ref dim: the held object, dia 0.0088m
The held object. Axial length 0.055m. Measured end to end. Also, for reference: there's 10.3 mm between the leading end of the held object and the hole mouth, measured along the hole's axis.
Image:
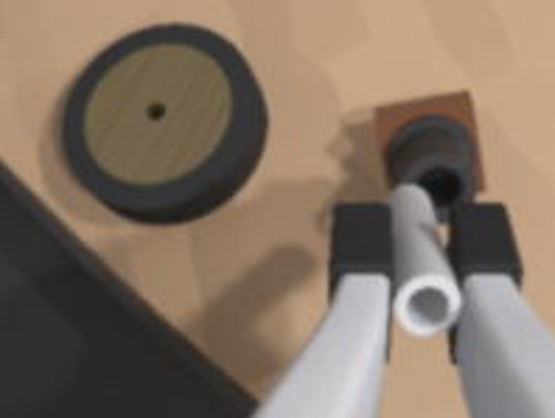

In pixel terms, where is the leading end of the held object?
(407, 207)

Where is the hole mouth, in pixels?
(438, 190)

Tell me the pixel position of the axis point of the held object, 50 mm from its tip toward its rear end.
(425, 295)

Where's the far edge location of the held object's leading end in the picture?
(410, 228)

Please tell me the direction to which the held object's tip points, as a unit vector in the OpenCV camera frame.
[0.12, 0.00, 0.99]

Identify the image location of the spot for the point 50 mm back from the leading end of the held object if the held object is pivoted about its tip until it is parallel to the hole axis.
(420, 350)

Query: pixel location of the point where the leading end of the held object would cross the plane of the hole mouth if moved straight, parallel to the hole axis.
(405, 186)

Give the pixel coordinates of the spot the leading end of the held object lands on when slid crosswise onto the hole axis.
(442, 211)

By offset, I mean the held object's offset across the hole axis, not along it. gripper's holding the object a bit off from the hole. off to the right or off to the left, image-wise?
to the left

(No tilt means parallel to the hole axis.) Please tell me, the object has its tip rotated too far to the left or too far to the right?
Too far to the left.

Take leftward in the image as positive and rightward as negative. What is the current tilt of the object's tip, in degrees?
2°

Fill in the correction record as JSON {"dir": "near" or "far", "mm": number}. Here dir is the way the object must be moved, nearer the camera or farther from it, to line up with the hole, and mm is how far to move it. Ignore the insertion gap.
{"dir": "far", "mm": 2}

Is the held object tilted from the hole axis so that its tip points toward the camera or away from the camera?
away

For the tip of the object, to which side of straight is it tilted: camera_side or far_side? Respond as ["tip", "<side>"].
["tip", "far_side"]
